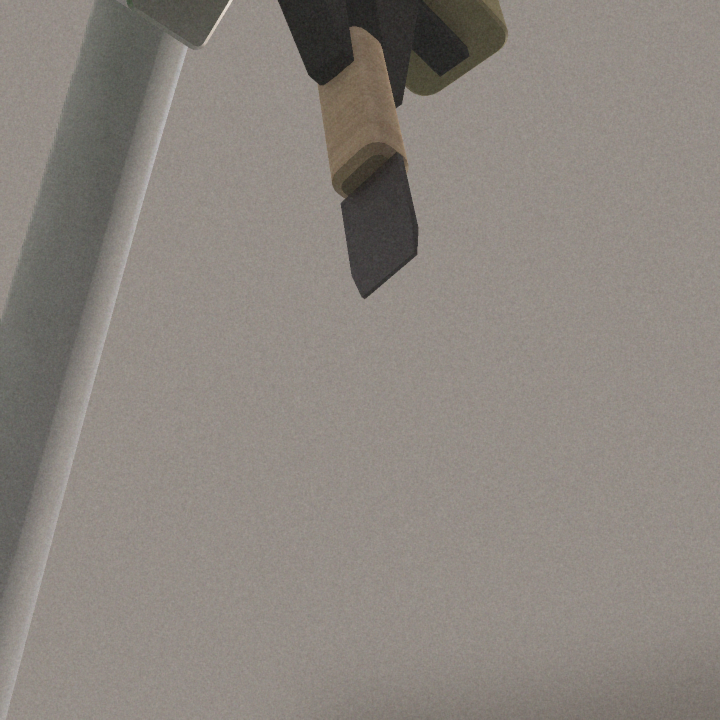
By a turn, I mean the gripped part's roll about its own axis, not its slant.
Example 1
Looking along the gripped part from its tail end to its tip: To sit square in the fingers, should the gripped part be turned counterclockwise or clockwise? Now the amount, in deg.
Counterclockwise, 6 deg
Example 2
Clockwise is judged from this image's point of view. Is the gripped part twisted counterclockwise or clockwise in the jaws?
Counterclockwise
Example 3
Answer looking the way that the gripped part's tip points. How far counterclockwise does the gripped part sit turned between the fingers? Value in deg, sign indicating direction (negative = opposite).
-6
